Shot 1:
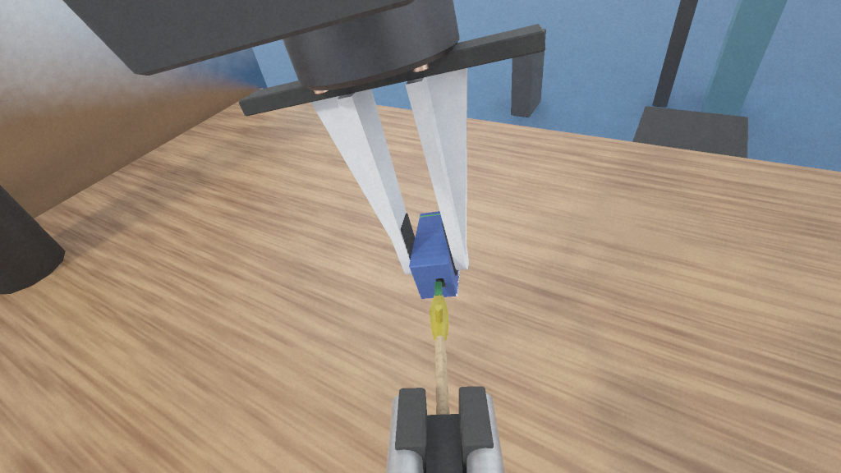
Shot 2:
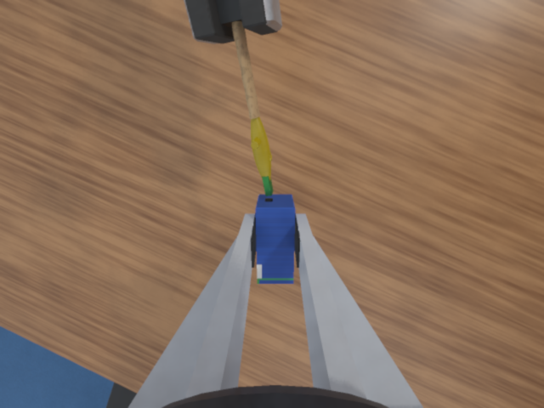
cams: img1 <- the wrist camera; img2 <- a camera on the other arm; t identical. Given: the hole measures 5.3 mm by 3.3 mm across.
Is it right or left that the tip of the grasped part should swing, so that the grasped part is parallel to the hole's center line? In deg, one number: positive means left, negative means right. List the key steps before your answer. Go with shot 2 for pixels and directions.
Tip at [269, 193]
50 mm back along its center line: [247, 76]
If it were straight, that would be at [268, 76]
The difference has a component of 20.3 px left
At about 2.53 px/mm, that's 20.3 / 2.53 = 8.0 mm
Its back end leans asin(8.0 / 50) = 9° that way, so its tip points right
Final answer: +9
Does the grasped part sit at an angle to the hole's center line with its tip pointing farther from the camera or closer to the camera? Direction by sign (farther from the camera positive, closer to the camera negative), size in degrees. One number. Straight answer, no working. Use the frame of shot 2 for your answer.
+9
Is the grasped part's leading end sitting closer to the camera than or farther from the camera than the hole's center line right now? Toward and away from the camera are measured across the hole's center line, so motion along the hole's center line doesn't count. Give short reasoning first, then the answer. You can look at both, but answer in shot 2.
Shot 2: tip at [269, 193], hole at [268, 199]
Shot 1: tip at [438, 286], hole at [440, 282]
Let g be the gap along the axis, d the offset away from shot 2's camera, and s the offset to the right in shot 2
s ≈ 0.3 mm
In shot 2 it looks 2.9 mm out along the axis: 0.95 g + 0.3 d = 2.9
In shot 1 it looks 1.4 mm out along the axis: 0.73 g + 0.64 d + 0.22 s = 1.4
Solving: g = 3.7 mm, d = -2.2 mm
Final answer: Closer
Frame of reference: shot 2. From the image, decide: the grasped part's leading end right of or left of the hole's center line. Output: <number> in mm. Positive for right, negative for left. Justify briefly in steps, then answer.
Tip at [269, 193], hole at [268, 199]
Gap along the axis ≈ 3.7 mm
Pushed straight in, it lands at [269, 201]
Its miss has a component of 0.6 px right
Scale that way ≈ 2.11 px/mm
Offset = 0.6 / 2.11 = 0.3 mm
Final answer: +0.3
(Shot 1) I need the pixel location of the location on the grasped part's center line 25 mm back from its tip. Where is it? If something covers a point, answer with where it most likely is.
[439, 325]
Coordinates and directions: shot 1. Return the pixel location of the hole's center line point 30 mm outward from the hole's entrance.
[433, 339]
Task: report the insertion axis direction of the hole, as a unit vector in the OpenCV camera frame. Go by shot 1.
[0.12, -0.64, 0.76]
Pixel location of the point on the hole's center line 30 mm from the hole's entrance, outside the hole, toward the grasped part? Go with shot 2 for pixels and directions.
[268, 135]
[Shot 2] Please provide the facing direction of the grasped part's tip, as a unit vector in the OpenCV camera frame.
[0.16, 0.89, 0.43]
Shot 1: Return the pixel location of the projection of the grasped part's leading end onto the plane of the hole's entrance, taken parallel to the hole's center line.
[439, 279]
